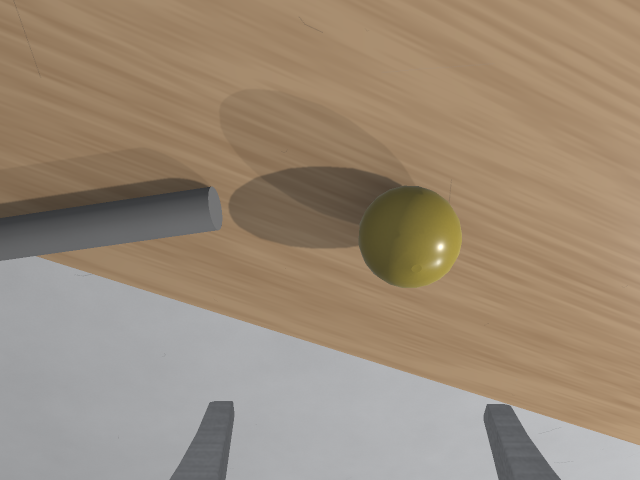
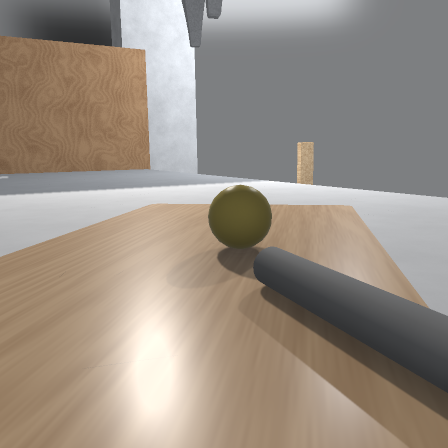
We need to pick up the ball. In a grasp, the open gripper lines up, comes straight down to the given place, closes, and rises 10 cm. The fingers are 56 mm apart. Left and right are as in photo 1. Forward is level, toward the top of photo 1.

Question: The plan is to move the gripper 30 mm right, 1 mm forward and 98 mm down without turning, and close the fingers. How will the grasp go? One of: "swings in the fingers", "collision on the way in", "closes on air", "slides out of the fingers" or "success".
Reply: closes on air

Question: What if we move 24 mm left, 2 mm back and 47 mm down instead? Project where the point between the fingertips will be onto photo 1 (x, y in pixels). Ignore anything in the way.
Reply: [270, 280]

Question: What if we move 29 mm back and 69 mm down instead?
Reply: [344, 301]
